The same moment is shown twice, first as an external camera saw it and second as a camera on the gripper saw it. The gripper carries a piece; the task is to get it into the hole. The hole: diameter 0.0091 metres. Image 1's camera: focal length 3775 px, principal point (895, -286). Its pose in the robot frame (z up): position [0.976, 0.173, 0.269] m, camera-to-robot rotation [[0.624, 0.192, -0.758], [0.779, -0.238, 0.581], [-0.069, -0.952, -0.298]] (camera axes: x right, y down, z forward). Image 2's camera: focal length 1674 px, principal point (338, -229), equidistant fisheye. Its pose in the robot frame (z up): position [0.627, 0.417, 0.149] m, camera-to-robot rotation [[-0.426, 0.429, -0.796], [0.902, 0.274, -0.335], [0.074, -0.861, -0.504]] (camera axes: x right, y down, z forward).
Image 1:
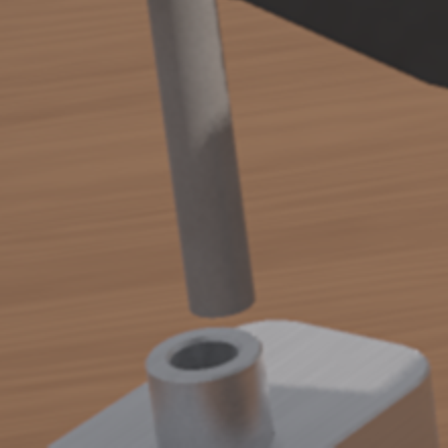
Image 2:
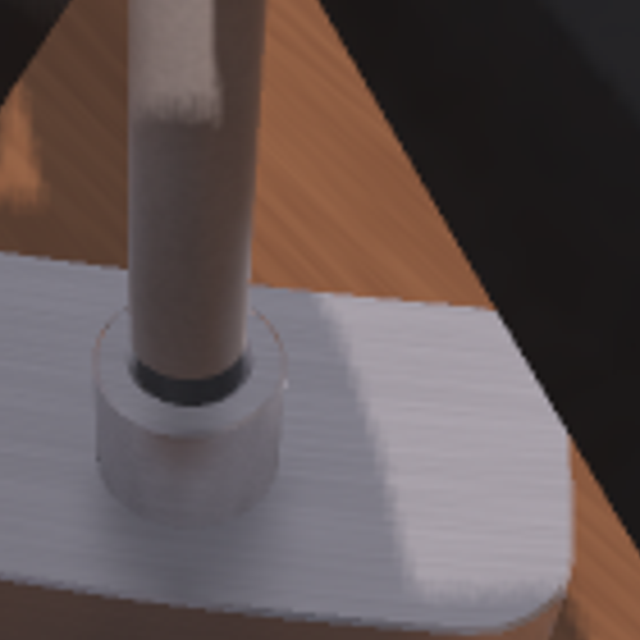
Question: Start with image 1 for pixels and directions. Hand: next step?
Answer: Move the piece 3.3 mm left and 2.6 mm away from the camera. Then guide it straight in.
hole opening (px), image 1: (203, 352)
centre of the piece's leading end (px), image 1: (222, 303)
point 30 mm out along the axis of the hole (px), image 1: (175, 148)
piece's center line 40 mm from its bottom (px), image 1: (185, 25)
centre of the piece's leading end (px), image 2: (188, 334)
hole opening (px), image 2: (189, 358)
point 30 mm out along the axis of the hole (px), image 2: (196, 84)
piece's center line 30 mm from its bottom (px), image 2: (196, 34)
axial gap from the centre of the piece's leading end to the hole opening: 8.0 mm
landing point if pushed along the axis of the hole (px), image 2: (186, 398)
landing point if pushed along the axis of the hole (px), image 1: (229, 357)

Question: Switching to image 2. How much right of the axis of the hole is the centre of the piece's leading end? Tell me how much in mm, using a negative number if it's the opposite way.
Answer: -0.2
